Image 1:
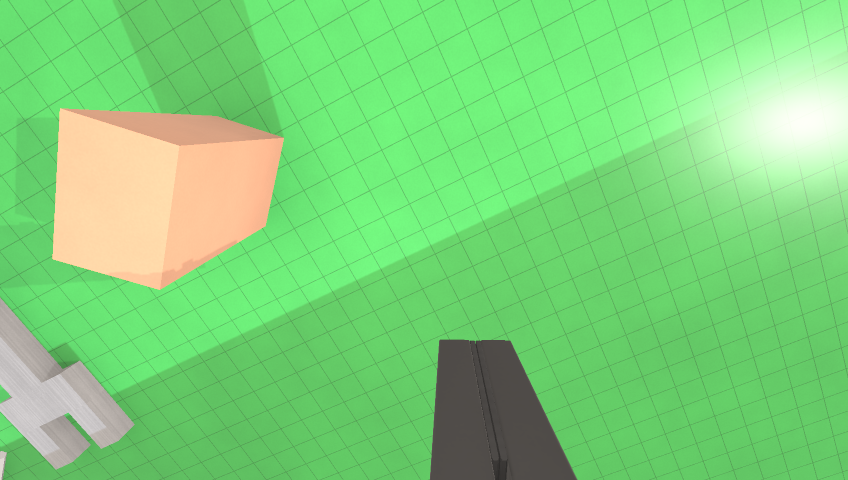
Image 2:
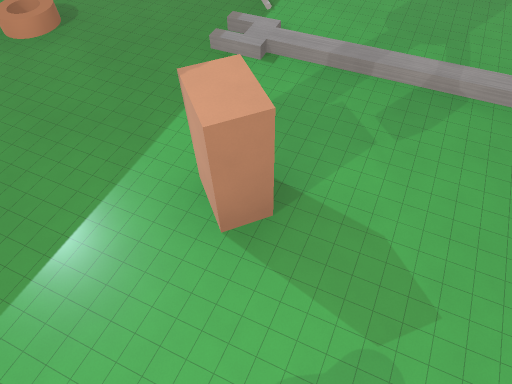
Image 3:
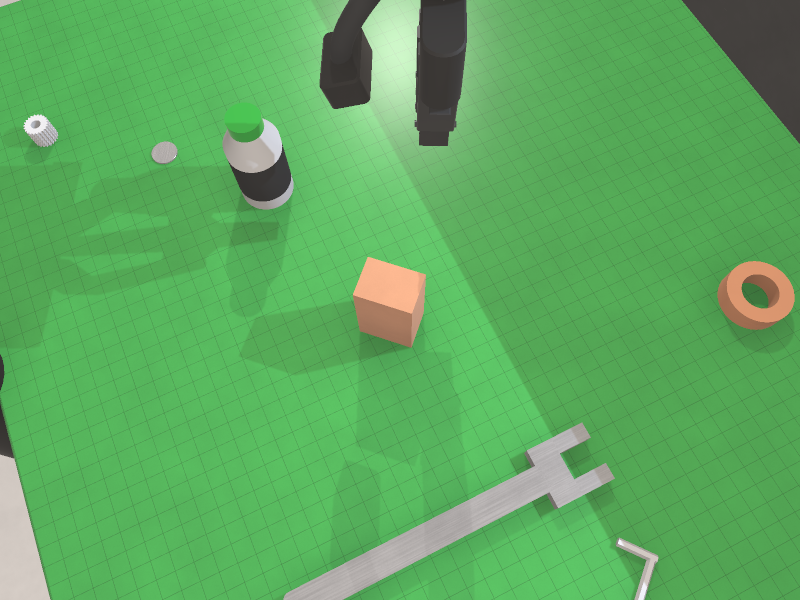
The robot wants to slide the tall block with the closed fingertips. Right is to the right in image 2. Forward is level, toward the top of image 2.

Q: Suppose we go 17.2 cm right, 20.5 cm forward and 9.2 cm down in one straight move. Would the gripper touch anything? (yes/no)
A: no
